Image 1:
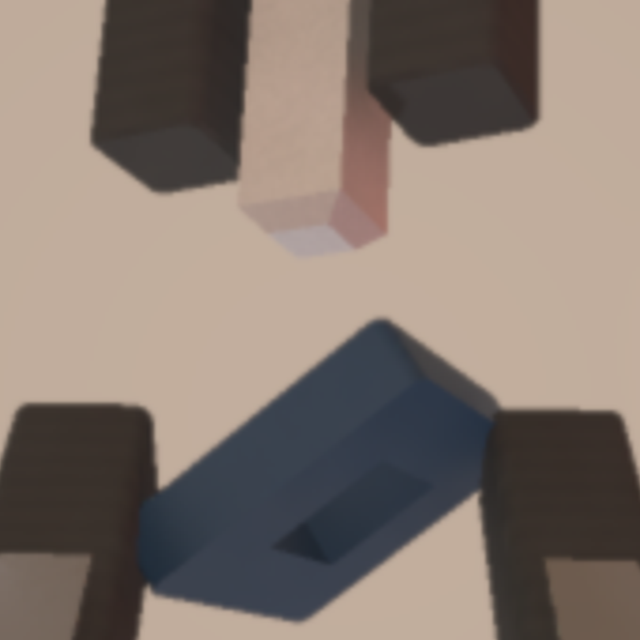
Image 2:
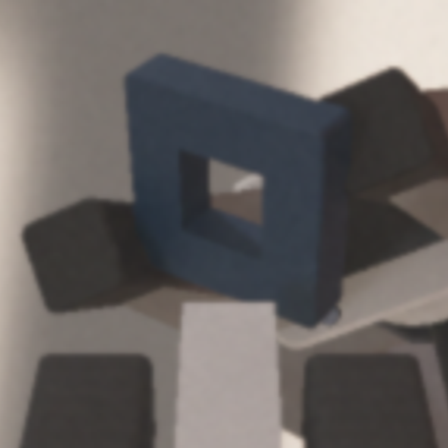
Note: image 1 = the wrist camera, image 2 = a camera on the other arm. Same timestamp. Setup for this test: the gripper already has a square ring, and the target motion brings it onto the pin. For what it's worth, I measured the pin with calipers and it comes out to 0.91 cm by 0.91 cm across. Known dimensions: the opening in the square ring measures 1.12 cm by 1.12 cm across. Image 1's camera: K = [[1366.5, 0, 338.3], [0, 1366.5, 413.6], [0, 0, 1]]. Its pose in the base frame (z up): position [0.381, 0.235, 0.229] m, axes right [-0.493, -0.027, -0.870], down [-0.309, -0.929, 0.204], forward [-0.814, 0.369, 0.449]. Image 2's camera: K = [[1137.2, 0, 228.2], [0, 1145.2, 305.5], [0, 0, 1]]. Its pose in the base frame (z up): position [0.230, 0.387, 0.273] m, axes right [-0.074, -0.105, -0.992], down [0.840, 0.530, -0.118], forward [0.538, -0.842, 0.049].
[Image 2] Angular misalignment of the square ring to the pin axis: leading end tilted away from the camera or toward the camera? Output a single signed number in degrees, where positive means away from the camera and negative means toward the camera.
+4
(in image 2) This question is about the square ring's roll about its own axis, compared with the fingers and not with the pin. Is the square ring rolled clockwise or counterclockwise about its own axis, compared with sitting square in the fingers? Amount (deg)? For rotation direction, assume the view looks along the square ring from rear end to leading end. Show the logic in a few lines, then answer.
Across its leading end, its midline runs from (129, 172) to (319, 241)
Square in the fingers, that would run from (144, 222) to (307, 185)
So it's rolled about 30° counterclockwise
So: Counterclockwise, 30 degrees
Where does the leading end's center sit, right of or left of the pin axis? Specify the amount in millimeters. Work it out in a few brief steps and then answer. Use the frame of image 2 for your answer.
Leading end at (220, 205), pin at (228, 328)
Gap along the axis ≈ 16.7 mm
Pushed straight on, it lands at (219, 288)
Its miss has a component of 9.8 px left
Scale that way ≈ 9.72 px/mm
Offset = 9.8 / 9.72 = 1.0 mm
So: Left, 1.0 mm
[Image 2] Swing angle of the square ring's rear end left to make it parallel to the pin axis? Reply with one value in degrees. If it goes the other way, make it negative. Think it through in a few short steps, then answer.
Leading end at (220, 205)
10 mm back along its center line: (267, 165)
If it were straight, that would be at (220, 163)
The difference has a component of 46.3 px right
At about 8.33 px/mm, that's 46.3 / 8.33 = 5.6 mm
Its rear end leans asin(5.6 / 10) = 34° that way, so its leading end points left
So: +34
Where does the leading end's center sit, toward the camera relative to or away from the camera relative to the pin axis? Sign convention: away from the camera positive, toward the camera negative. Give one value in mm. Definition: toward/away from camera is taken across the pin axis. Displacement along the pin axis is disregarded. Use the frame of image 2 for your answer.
-5.1
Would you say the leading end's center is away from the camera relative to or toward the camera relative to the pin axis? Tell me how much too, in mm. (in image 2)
Toward, 5.1 mm
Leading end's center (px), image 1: (318, 456)
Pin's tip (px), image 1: (312, 242)
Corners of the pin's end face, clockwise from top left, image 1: (267, 233), (327, 224), (356, 250), (297, 258)
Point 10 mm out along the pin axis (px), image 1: (305, 358)
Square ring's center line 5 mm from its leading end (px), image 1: (348, 505)
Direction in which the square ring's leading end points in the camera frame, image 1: [-0.49, -0.76, 0.42]
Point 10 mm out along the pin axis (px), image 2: (228, 275)
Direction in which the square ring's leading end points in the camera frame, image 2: [-0.56, 0.52, -0.65]
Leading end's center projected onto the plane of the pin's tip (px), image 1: (328, 266)
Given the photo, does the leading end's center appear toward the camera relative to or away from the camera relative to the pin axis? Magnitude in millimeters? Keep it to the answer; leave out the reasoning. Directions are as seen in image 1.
Away, 4.9 mm
